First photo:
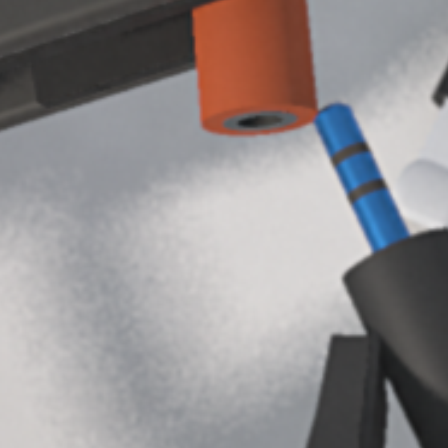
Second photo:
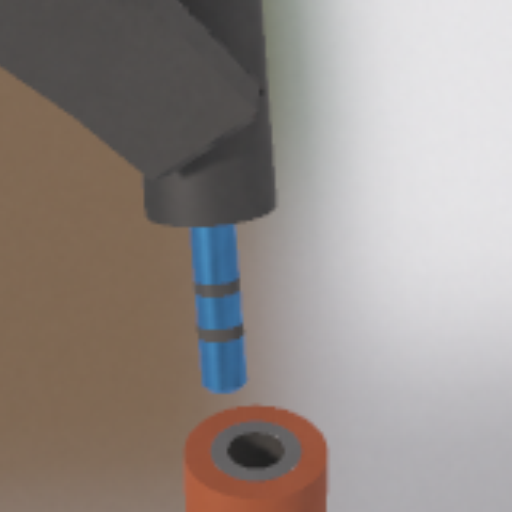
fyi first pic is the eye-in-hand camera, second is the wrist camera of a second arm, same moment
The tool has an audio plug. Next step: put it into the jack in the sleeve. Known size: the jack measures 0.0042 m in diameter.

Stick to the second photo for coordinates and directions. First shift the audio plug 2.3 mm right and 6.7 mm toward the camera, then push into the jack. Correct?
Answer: No. Tilt the audio plug's back end 4 deg right and 18 deg toward the camera, pivoting on its tip. Then make that move, and push it straight in.
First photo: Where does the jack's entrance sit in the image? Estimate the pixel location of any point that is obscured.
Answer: (259, 121)
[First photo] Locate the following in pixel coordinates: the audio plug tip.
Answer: (329, 109)
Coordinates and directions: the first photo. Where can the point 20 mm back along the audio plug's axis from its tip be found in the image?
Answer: (428, 321)
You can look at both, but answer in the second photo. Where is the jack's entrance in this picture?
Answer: (255, 450)
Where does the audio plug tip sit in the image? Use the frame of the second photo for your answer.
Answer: (225, 388)
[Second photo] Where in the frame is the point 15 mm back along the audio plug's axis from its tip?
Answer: (210, 196)
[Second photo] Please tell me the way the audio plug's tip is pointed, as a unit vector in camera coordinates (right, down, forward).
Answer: [0.07, 0.99, 0.12]
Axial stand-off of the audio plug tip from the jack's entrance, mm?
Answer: 0.5 mm
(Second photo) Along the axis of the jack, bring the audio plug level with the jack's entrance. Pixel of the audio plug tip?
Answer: (225, 393)
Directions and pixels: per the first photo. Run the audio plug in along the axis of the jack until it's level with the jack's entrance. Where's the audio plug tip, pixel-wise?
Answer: (329, 104)
